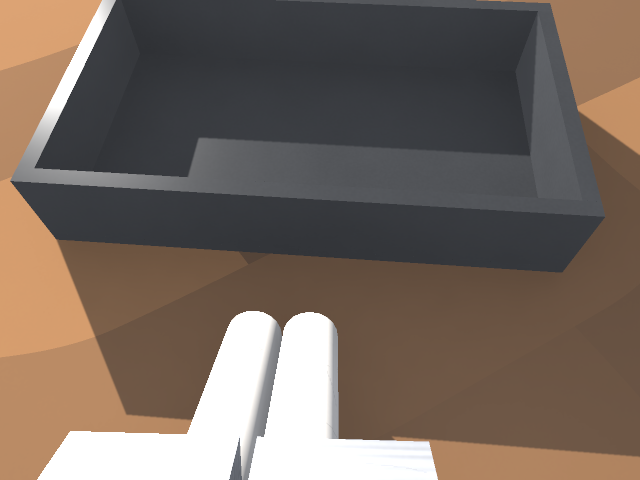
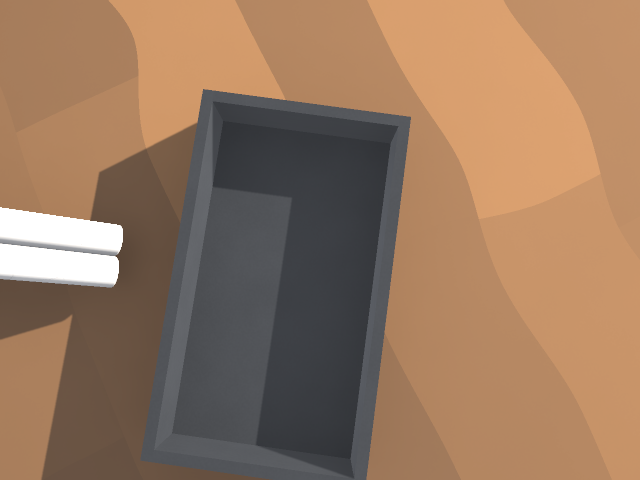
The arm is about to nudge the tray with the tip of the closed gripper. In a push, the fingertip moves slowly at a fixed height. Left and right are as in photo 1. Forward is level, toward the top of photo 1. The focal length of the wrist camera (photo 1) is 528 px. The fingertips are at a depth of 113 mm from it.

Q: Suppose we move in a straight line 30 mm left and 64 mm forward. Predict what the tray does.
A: It slides, and turns clockwise by about 30° (seen from above).
